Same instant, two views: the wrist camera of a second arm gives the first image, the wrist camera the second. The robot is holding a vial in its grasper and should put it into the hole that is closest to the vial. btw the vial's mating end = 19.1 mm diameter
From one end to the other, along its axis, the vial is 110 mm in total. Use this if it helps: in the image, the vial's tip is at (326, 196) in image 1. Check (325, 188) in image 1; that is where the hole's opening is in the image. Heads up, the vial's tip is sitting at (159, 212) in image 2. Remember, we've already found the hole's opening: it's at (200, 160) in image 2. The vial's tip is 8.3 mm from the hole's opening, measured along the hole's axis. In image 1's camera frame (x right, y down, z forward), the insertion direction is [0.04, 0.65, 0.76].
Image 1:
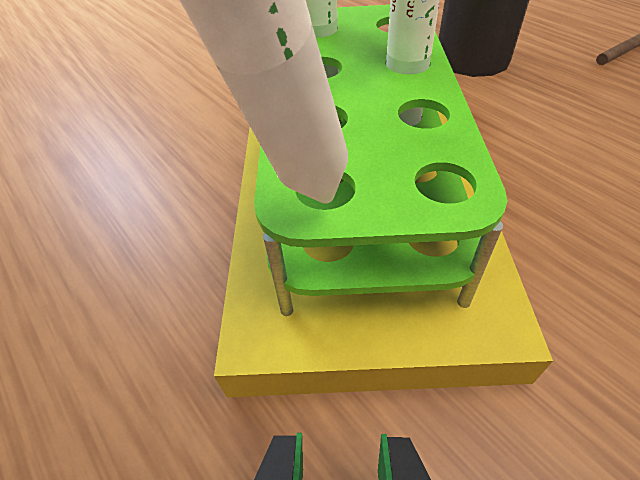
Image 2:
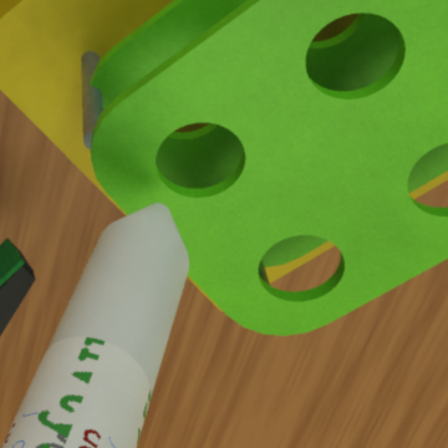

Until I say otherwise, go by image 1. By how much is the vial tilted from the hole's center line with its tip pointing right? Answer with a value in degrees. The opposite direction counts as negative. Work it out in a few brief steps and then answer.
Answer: Tip at (326, 196)
50 mm back along its center line: (267, 55)
If it were straight, that would be at (316, 17)
The difference has a component of 49.3 px left
At about 5.13 px/mm, that's 49.3 / 5.13 = 9.6 mm
Its rear end leans asin(9.6 / 50) = 11° that way, so its tip points right
=> +11
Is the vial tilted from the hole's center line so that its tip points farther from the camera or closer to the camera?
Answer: farther
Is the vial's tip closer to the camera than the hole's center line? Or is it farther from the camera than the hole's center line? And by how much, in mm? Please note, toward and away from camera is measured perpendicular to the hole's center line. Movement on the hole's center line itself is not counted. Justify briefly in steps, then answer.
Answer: Image 1: tip at (326, 196), hole at (325, 188)
Image 2: tip at (159, 212), hole at (200, 160)
Let g be the gap along the axis, d the offset away from image 1's camera, and s the offset to the right in image 1
s ≈ 0.1 mm
In image 1 it looks -2.5 mm out along the axis: 0.73 g + 0.68 d = -2.5
In image 2 it looks -11.3 mm across the axis (right is positive): 0.9 d + 0.43 s = -11.3
Solving: g = 8.3 mm, d = -12.6 mm
=> 12.6 mm closer
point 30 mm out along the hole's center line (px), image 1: (321, 106)
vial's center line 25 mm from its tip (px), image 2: (133, 279)
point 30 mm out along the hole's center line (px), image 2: (220, 240)
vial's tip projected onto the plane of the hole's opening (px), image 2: (155, 191)
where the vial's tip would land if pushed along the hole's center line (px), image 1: (327, 216)
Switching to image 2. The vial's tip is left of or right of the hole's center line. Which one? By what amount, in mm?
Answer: 11.0 mm left
